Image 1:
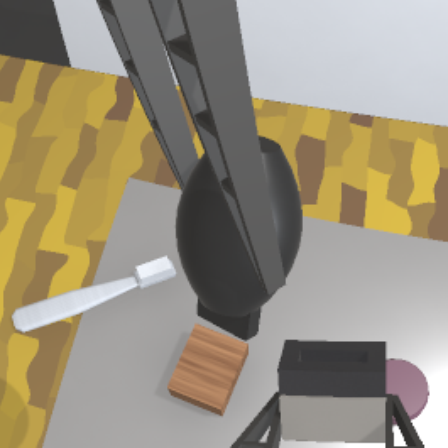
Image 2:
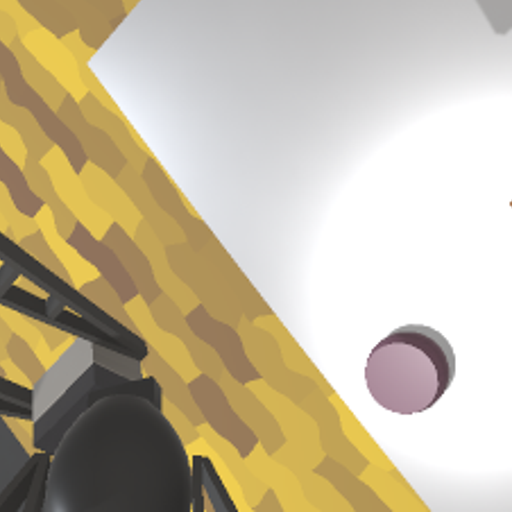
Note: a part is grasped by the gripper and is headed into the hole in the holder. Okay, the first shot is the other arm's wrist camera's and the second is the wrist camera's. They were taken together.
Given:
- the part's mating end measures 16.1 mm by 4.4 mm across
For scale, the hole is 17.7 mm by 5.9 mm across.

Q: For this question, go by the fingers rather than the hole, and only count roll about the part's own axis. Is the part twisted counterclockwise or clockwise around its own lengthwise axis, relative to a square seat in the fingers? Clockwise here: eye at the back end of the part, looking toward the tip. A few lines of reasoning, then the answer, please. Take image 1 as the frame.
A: Across its tip, its midline runs from [203, 312] to [250, 338]
Square in the fingers, that would run from [212, 310] to [240, 341]
So it's rolled about 24° counterclockwise
Final answer: Counterclockwise
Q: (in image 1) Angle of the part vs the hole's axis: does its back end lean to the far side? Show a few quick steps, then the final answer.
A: Tip at [226, 325]
20 mm back along its center line: [234, 254]
If it were straight, that would be at [220, 252]
The difference has a component of 1.4 px to the near side
At about 1.66 px/mm, that's 1.4 / 1.66 = 0.8 mm
Its back end leans asin(0.8 / 20) = 2° that way, so its tip points to the far side
Final answer: No
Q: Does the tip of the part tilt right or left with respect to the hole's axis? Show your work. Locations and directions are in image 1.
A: Tip at [226, 325]
20 mm back along its center line: [234, 254]
If it were straight, that would be at [220, 252]
The difference has a component of 14.2 px right
At about 4.2 px/mm, that's 14.2 / 4.2 = 3.4 mm
Its back end leans asin(3.4 / 20) = 10° that way, so its tip points left
Final answer: Left
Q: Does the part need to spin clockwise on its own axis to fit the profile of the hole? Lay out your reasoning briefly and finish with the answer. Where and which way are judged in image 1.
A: Across its tip, its midline runs from [203, 312] to [250, 338]
Matched to the hole, that would run from [196, 319] to [256, 331]
So it's rolled about 28° clockwise
Final answer: No
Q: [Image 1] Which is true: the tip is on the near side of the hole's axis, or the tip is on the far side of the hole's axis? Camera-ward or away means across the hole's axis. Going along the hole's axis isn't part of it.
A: Near side
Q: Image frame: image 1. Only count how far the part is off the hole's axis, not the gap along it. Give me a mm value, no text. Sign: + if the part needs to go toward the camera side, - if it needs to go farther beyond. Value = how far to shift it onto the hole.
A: -4.5
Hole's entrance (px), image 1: [333, 355]
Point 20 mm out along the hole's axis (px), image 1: [332, 288]
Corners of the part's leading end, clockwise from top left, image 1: [197, 315], [208, 310], [255, 335], [245, 341]
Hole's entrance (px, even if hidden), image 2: [88, 428]
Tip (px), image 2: [125, 389]
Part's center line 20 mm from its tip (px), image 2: [121, 461]
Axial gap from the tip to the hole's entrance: 12.9 mm
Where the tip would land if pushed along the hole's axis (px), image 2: [121, 352]
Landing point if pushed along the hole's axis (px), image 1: [230, 368]
